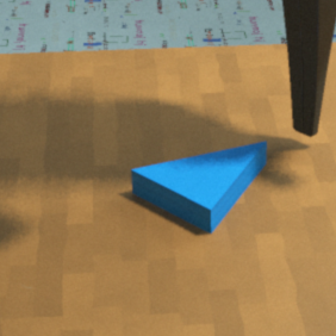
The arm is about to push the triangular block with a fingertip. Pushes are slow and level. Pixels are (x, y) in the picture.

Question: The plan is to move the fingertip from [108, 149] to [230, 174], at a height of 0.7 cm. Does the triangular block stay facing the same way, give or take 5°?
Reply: No.
